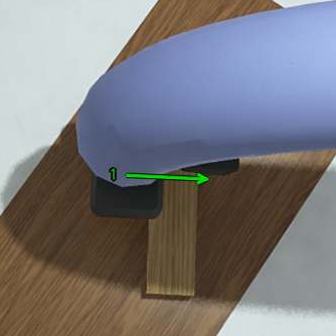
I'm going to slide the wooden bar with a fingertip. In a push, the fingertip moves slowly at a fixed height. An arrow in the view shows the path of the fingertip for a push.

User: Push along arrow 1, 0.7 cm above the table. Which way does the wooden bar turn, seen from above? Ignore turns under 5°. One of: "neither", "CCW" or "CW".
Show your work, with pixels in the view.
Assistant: The push goes from (127, 175) to (206, 179).
In the view, it goes mostly right.
The center of mass is at (172, 224).
The push's line passes above the center of mass.
Pushing right, above the center of mass, turns it clockwise.
Answer: CW
